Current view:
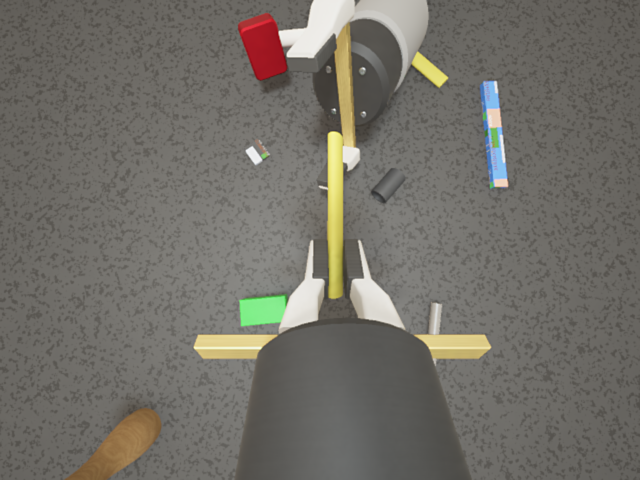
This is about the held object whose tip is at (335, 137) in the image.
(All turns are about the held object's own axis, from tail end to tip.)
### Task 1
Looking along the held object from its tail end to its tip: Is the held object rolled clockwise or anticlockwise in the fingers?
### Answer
Anticlockwise
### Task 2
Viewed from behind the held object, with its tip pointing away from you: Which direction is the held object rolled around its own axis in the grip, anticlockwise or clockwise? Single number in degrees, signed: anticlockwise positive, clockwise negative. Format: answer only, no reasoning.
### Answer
16
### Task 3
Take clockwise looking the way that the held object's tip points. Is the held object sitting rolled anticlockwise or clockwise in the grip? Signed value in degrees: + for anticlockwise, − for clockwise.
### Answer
16
